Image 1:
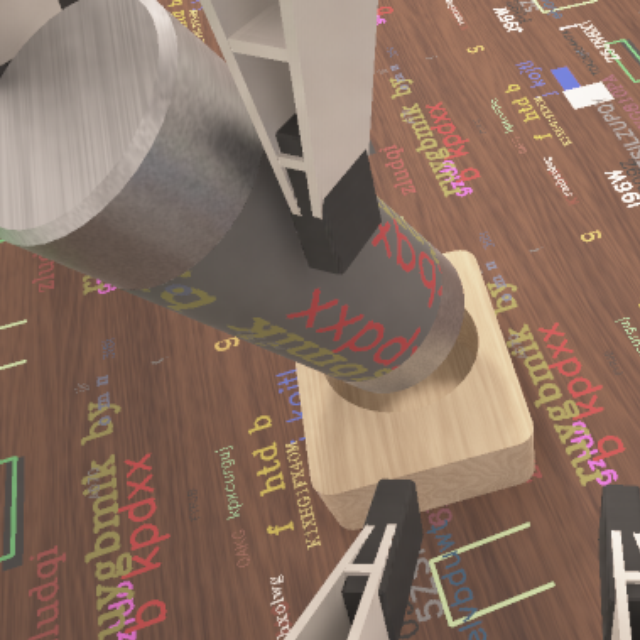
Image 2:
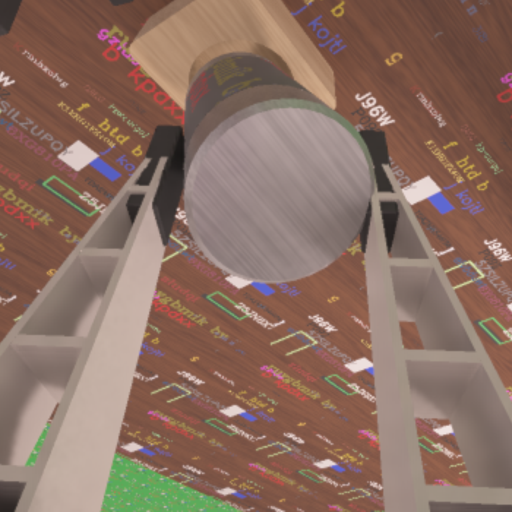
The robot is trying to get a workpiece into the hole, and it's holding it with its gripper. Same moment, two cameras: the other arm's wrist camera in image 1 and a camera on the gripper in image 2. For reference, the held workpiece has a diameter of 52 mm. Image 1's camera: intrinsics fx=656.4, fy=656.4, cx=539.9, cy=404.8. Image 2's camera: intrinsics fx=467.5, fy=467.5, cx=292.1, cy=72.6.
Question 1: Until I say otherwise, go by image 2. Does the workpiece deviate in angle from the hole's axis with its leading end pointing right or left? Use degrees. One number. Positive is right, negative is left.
-9
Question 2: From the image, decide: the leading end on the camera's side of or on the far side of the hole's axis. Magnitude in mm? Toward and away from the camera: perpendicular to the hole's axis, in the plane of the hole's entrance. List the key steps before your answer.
Image 2: leading end at (239, 104), hole at (241, 86)
Image 1: leading end at (397, 318), hole at (400, 345)
Let g be the gap along the axis, d the offset away from image 2's camera, and s the offset to the right in image 2
s ≈ 0.7 mm
In image 2 it looks 8.5 mm out along the axis: 0.57 g + 0.82 d = 8.5
In image 1 it looks 1.7 mm across the axis (right is positive): 0.78 d - 0.63 s = 1.7
Solving: g = 11.0 mm, d = 2.7 mm
Answer: far side, 2.7 mm
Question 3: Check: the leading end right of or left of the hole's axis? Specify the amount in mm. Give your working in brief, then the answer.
Leading end at (239, 104), hole at (241, 86)
Gap along the axis ≈ 11.0 mm
Pushed straight in, it lands at (242, 91)
Its miss has a component of 1.5 px right
Scale that way ≈ 1.98 px/mm
Offset = 1.5 / 1.98 = 0.8 mm
Answer: right, 0.8 mm
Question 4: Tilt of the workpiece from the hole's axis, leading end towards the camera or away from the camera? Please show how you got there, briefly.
Leading end at (239, 104)
50 mm back along its center line: (253, 132)
If it were straight, that would be at (222, 177)
The difference has a component of 40.5 px towards the camera
At about 1.91 px/mm, that's 40.5 / 1.91 = 21.2 mm
Its rear end leans asin(21.2 / 50) = 25° that way, so its leading end points away from the camera
Answer: away
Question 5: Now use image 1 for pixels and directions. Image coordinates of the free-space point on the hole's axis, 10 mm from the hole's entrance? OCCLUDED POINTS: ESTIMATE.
(394, 327)
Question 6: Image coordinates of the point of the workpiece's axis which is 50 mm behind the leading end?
(291, 252)
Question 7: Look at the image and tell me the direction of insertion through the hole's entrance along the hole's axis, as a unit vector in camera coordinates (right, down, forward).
[0.01, 0.53, 0.85]
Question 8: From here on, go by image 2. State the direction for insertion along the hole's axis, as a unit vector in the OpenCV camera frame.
[0.04, -0.53, 0.85]
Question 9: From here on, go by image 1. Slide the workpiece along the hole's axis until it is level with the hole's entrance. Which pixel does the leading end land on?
(403, 339)
